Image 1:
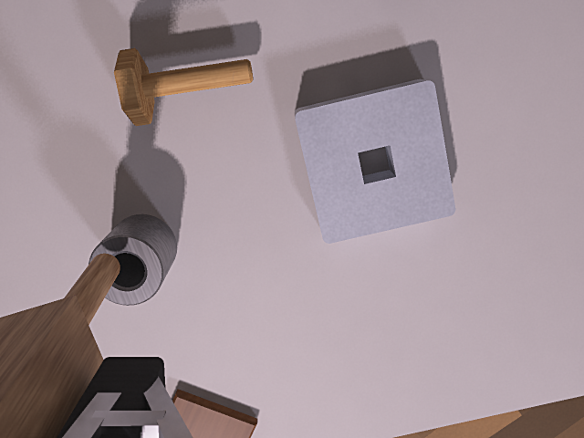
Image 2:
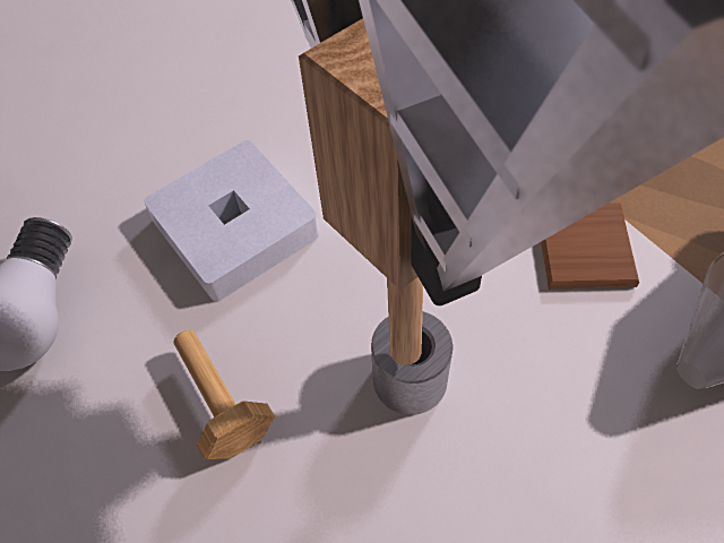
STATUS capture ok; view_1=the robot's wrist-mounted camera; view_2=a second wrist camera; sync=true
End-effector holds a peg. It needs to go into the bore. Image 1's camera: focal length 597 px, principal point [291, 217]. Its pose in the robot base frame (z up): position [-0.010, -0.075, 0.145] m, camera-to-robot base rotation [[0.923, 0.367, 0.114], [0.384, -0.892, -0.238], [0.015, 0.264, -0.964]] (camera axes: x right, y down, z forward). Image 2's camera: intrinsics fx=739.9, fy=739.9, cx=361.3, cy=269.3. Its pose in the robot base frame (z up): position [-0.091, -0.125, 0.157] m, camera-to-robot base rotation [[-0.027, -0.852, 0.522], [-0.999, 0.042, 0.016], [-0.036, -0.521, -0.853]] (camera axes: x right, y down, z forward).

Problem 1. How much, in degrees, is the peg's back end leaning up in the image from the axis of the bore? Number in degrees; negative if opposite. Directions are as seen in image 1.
0
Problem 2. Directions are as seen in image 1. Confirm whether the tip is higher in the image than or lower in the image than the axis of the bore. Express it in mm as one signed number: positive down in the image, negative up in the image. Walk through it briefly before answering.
Tip at [105, 267], bore at [125, 271]
Gap along the axis ≈ 5.1 mm
Pushed straight in, it lands at [111, 259]
Its miss has a component of 12.2 px up in the image
Scale that way ≈ 4.23 px/mm
Offset = 12.2 / 4.23 = 2.9 mm
Final answer: -2.9
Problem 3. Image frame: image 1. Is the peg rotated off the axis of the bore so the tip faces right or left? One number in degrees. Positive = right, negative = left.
-3
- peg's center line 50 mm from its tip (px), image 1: [20, 396]
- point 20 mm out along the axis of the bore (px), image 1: [99, 307]
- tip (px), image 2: [405, 351]
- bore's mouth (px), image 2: [411, 344]
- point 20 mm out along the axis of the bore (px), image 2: [414, 297]
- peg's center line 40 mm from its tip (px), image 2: [404, 227]
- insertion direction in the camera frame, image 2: [0.04, 0.52, 0.85]
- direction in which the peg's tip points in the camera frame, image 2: [0.05, 0.57, 0.82]
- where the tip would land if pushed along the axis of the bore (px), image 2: [405, 361]
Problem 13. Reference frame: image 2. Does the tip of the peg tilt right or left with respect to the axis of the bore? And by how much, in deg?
right, 1°
